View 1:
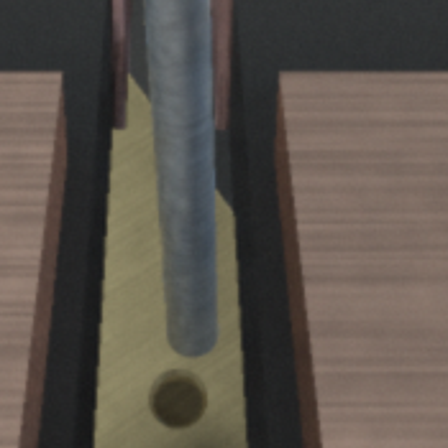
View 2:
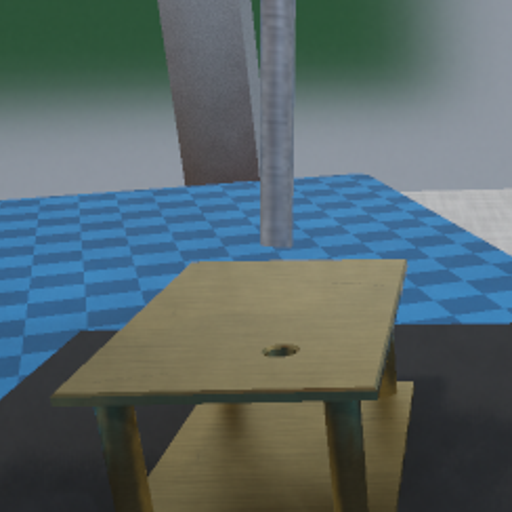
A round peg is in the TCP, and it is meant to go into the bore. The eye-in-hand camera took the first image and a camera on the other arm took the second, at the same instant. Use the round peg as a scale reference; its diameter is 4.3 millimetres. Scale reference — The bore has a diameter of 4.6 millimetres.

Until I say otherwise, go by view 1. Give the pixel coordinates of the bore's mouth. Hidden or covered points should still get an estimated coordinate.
(178, 398)

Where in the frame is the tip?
(192, 334)

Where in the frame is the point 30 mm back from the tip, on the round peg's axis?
(181, 90)

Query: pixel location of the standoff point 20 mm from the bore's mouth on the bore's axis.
(174, 312)

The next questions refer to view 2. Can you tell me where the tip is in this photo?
(276, 245)

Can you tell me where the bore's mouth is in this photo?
(280, 350)

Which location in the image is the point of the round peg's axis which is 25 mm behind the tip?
(277, 49)

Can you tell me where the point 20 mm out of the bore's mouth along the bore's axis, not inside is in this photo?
(264, 210)

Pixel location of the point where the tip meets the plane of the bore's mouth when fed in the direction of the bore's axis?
(288, 352)

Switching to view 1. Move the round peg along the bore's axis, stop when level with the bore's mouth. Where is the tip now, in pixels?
(193, 397)

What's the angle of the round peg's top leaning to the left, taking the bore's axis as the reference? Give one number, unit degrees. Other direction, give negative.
1.0

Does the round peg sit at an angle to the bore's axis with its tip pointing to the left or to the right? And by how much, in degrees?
Right, 1.0°

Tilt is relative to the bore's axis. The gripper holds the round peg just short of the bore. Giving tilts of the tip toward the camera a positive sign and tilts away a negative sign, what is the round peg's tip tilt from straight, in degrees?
+10.6°

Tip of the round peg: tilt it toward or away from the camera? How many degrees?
Away, 10.6°

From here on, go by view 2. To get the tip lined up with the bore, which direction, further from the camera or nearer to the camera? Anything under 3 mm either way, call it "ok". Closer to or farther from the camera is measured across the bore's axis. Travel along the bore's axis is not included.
ok
